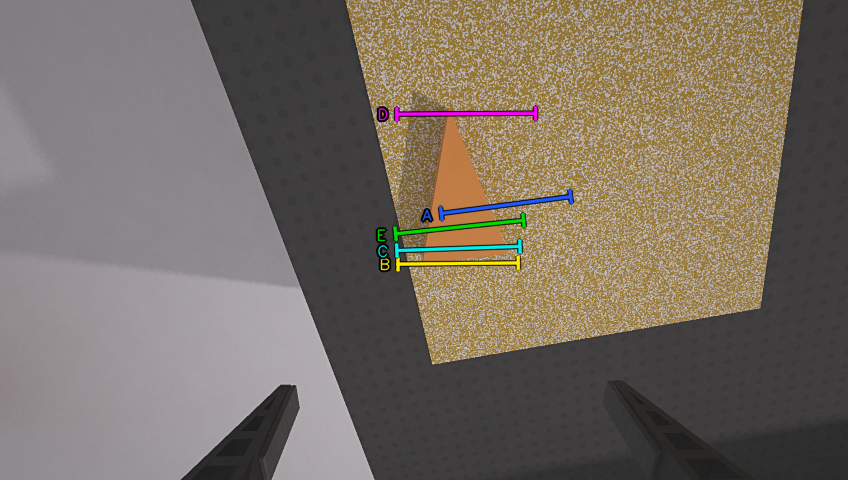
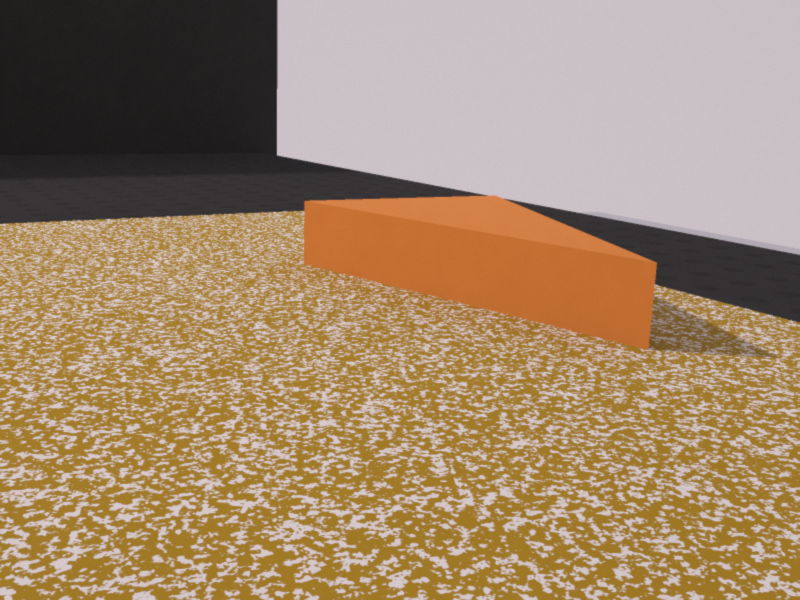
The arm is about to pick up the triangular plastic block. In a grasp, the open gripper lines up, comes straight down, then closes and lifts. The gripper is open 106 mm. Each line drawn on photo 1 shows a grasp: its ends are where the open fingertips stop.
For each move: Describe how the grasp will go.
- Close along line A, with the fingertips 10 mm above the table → A finger hits the triangular plastic block on the way in.
